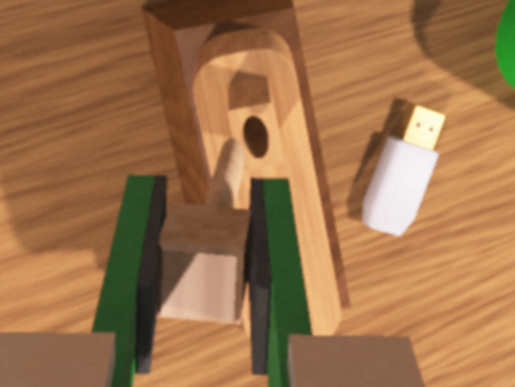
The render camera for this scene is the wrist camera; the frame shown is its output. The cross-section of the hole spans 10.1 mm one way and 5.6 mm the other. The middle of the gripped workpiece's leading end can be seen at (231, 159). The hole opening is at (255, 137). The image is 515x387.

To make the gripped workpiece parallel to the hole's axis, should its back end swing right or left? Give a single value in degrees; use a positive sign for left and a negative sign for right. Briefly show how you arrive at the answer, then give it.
Tip at (231, 159)
30 mm back along its center line: (210, 241)
If it were straight, that would be at (233, 236)
The difference has a component of 23.0 px left
At about 5.92 px/mm, that's 23.0 / 5.92 = 3.9 mm
Its back end leans asin(3.9 / 30) = 7° that way, so its tip points right
Answer: -7

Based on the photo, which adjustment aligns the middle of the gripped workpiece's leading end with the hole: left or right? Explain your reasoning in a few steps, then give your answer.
Tip at (231, 159), hole at (255, 137)
Gap along the axis ≈ 11.2 mm
Pushed straight in, it lands at (231, 137)
Its miss has a component of 24.5 px left
Scale that way ≈ 4.67 px/mm
Offset = 24.5 / 4.67 = 5.2 mm
Answer: right

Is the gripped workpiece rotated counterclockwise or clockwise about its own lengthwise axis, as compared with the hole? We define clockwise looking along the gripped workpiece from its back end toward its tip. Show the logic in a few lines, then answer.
Across its tip, its midline runs from (219, 158) to (244, 160)
Matched to the hole, that would run from (219, 161) to (244, 157)
So it's rolled about 13° clockwise
Answer: clockwise

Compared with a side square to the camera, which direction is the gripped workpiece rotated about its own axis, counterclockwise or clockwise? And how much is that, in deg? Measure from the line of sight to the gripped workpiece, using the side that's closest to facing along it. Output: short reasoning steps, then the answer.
Across its tip, its midline runs from (219, 158) to (244, 160)
Square to the camera, that would run from (219, 156) to (244, 163)
So it's rolled about 11° counterclockwise
Answer: counterclockwise, 11°

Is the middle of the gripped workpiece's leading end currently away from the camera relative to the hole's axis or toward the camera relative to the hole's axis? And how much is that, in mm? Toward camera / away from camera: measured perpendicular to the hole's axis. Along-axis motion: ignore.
toward, 0.4 mm
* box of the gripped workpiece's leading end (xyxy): [219, 137, 244, 181]
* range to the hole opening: 19.8 cm
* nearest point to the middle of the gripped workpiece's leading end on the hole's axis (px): (257, 159)
